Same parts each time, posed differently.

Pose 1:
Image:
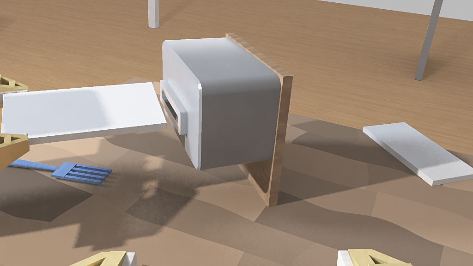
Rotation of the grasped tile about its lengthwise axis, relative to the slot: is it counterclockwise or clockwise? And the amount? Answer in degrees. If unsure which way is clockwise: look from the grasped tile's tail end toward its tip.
13 degrees clockwise
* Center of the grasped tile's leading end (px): (158, 104)
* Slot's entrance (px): (169, 105)
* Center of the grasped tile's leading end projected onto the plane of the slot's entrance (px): (169, 103)

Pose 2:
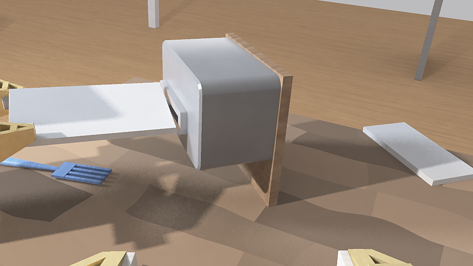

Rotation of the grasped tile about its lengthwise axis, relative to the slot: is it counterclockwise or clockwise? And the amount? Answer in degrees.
17 degrees clockwise
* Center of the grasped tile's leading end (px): (167, 106)
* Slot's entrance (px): (169, 105)
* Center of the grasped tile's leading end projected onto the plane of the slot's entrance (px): (171, 106)

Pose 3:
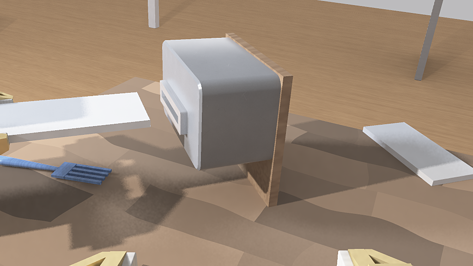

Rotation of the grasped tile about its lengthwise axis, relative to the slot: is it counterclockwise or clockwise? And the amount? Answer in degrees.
0 degrees
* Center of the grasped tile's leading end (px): (143, 108)
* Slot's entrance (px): (169, 105)
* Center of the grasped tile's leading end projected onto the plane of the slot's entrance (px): (169, 105)

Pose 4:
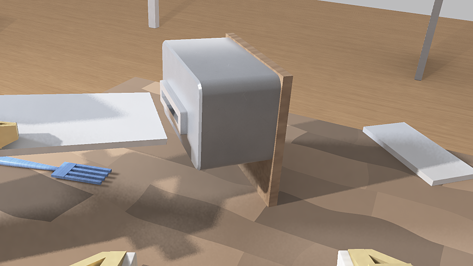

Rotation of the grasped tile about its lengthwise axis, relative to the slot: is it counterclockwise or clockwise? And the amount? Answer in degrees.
15 degrees clockwise
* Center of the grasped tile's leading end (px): (157, 117)
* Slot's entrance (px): (169, 105)
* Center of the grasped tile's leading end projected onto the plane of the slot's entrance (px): (174, 115)

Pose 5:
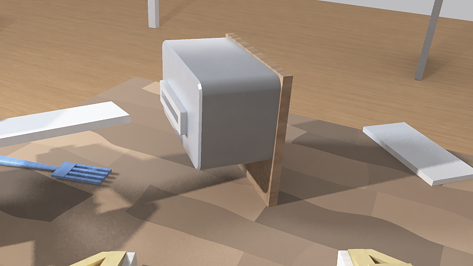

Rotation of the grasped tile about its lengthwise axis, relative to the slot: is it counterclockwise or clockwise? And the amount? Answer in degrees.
12 degrees counterclockwise
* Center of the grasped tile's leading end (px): (120, 111)
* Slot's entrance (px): (169, 105)
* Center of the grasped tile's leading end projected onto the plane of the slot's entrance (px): (168, 106)

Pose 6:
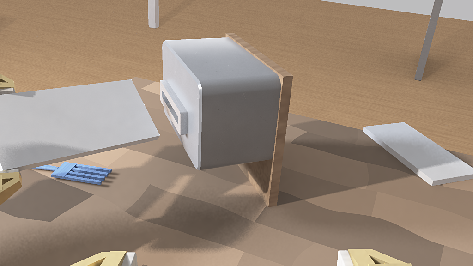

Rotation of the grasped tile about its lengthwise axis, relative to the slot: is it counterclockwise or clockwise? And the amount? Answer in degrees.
33 degrees clockwise
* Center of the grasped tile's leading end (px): (144, 108)
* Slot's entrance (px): (169, 105)
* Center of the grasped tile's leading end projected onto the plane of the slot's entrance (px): (169, 106)

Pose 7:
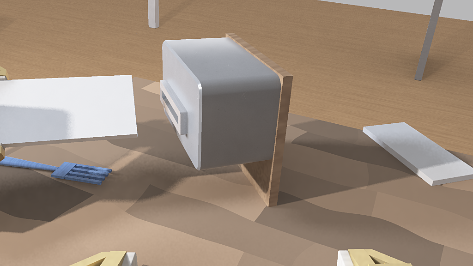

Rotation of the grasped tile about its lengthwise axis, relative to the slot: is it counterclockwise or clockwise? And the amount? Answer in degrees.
35 degrees clockwise
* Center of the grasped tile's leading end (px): (134, 105)
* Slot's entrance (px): (169, 105)
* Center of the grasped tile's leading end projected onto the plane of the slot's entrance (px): (167, 102)
